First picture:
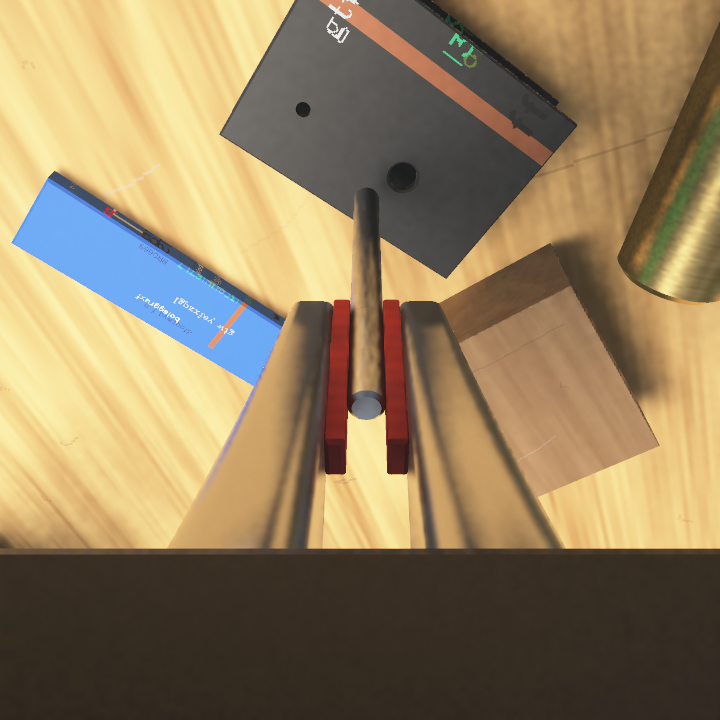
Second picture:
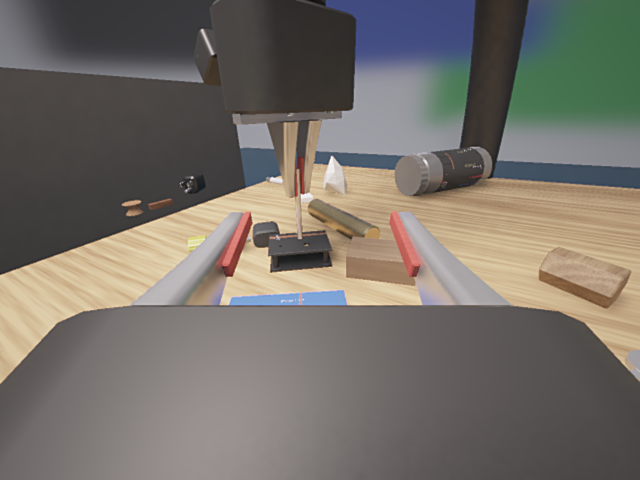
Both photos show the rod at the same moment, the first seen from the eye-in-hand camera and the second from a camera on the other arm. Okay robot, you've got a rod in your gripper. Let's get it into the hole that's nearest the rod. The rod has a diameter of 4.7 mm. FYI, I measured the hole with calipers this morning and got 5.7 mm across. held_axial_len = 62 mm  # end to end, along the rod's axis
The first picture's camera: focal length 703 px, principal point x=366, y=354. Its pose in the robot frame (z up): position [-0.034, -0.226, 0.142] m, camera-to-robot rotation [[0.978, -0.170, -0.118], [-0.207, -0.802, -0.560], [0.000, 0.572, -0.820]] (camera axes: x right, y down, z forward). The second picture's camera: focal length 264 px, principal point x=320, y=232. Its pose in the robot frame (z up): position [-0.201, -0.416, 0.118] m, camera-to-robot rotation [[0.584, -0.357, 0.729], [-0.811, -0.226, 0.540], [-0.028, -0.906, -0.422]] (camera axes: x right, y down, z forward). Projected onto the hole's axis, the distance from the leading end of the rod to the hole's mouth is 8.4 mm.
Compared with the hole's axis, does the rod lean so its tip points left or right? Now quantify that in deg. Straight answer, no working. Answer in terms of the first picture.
0°

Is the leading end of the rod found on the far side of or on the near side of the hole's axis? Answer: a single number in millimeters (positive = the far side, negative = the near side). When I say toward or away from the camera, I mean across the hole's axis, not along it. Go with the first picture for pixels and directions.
0.3

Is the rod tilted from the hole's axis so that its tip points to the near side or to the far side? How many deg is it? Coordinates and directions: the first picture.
1° to the near side
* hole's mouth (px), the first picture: x=403, y=177
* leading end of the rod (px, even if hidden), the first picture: x=366, y=198
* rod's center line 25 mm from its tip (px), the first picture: x=366, y=261
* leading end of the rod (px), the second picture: x=300, y=238
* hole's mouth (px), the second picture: x=306, y=243
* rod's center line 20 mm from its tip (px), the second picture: x=299, y=217
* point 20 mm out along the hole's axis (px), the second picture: x=305, y=223
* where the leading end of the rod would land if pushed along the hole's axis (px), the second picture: x=300, y=247
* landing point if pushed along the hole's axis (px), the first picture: x=366, y=181

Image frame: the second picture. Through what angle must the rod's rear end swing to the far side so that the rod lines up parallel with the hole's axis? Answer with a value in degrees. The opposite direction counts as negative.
1
